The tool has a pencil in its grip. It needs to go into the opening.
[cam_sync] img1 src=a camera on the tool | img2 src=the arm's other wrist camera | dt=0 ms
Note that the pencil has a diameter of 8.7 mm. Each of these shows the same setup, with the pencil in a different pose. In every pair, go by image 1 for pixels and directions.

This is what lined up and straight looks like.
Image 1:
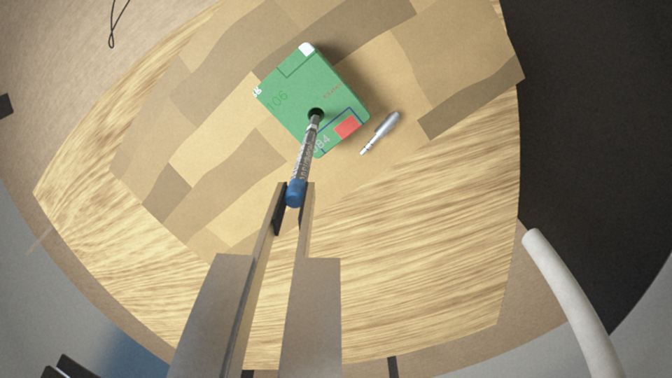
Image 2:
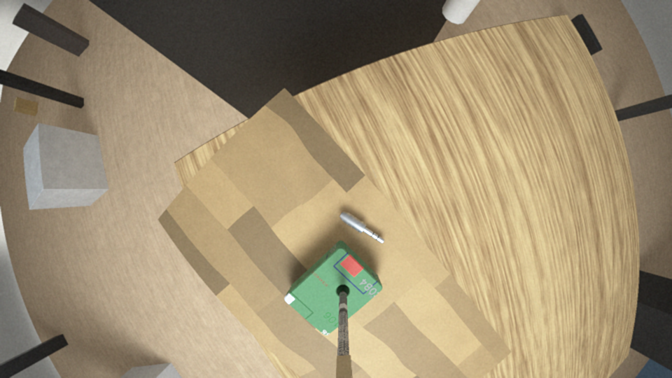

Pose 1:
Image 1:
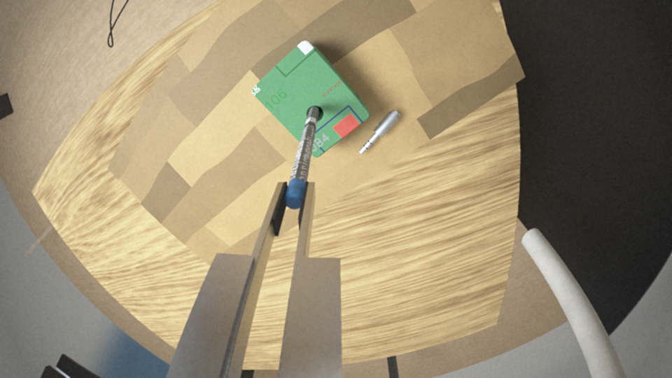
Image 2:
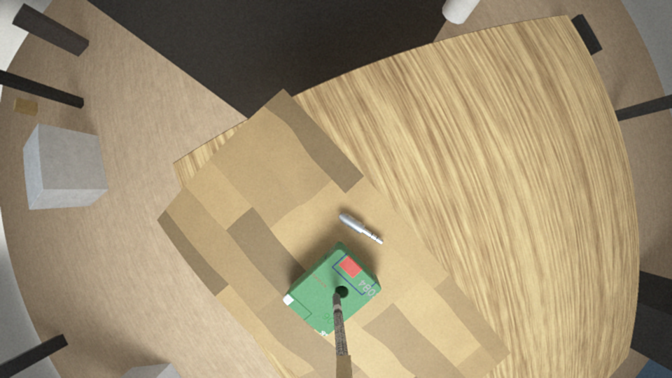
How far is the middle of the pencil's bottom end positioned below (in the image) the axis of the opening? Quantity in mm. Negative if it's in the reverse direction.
-6.8
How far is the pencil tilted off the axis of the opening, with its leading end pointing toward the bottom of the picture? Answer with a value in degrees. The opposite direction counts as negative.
-3.6
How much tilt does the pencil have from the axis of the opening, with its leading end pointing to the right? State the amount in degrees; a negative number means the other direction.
-0.4
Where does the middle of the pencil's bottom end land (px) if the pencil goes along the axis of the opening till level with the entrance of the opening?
(315, 107)

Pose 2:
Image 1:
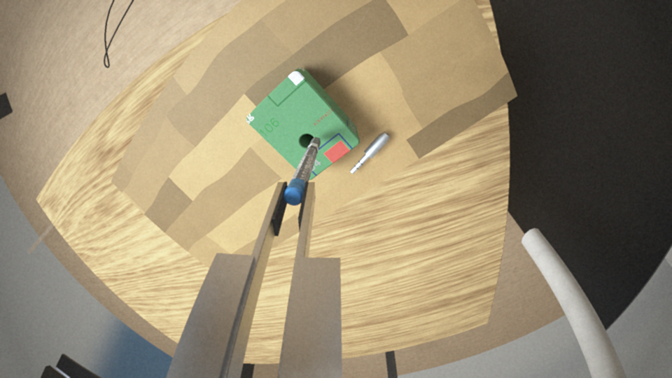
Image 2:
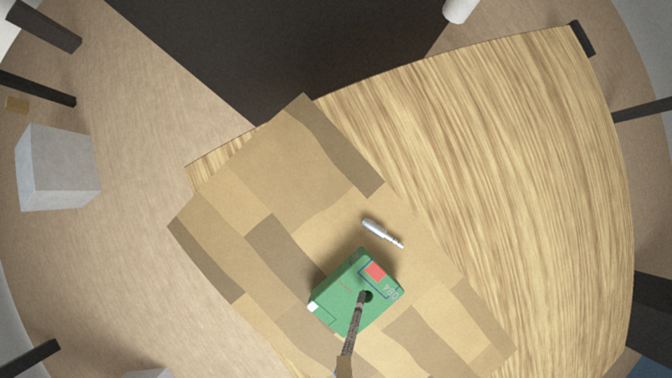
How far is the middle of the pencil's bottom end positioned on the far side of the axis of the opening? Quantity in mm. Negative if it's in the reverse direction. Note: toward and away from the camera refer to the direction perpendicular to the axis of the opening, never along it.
-5.7
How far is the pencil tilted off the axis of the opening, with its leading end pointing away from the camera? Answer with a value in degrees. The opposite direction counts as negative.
11.8
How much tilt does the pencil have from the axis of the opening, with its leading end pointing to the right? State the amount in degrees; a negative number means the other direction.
3.0
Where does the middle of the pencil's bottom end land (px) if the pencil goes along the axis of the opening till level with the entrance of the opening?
(317, 137)

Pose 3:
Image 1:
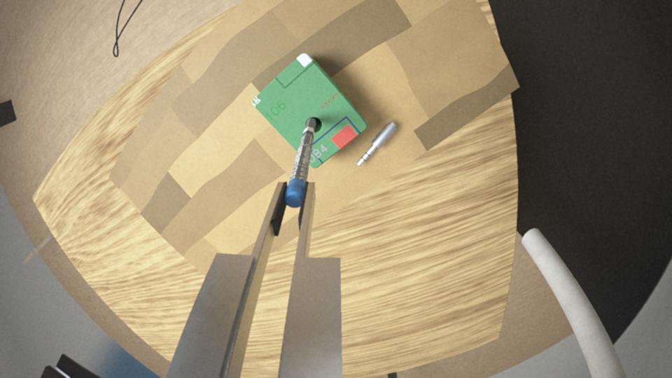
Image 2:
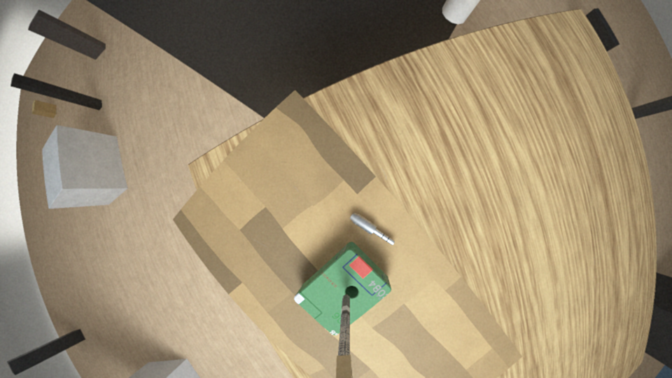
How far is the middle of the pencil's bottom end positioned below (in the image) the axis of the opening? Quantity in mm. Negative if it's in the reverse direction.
-6.3
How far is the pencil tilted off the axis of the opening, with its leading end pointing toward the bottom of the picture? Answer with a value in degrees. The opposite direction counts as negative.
-2.9
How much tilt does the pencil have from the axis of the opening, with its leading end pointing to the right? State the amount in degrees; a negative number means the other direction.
-1.7
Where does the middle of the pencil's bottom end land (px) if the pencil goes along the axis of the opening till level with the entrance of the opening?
(312, 118)

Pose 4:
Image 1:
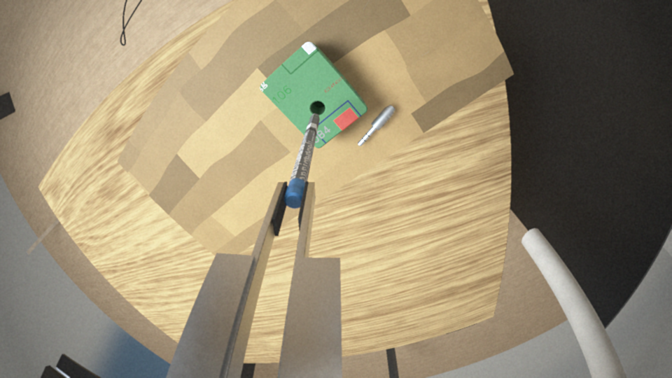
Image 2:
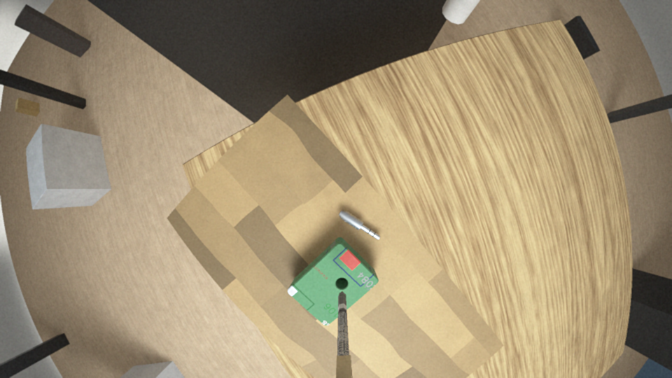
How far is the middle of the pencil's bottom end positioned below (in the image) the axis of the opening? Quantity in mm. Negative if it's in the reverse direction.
0.2
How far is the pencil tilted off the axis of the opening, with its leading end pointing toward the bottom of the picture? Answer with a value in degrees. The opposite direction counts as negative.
-0.5
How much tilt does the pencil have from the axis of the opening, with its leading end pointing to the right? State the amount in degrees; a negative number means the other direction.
-0.1
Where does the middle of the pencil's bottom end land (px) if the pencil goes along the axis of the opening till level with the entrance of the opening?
(317, 108)

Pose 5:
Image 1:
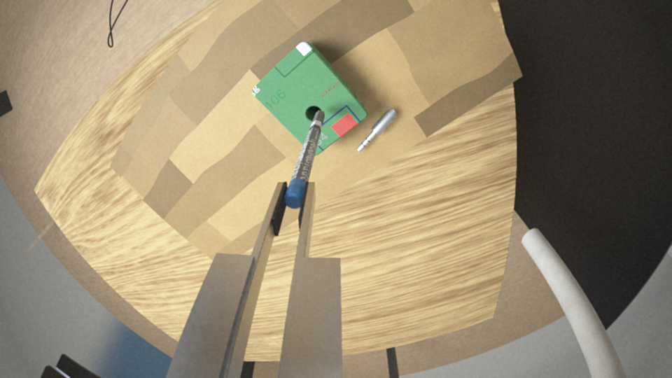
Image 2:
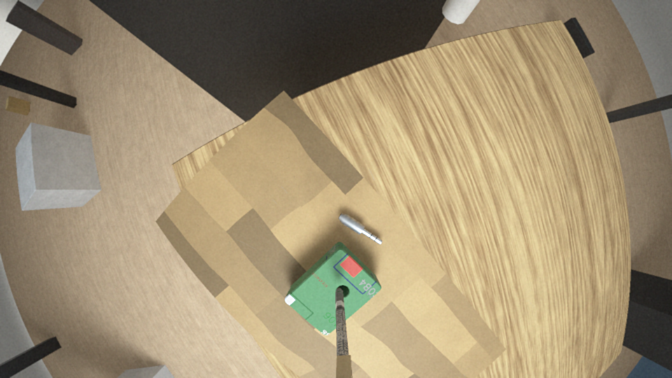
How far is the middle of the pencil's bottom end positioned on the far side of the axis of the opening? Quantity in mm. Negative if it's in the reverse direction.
-5.7
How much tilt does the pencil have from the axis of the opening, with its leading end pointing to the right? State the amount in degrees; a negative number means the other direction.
2.0
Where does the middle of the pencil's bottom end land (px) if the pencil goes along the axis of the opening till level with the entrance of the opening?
(321, 109)
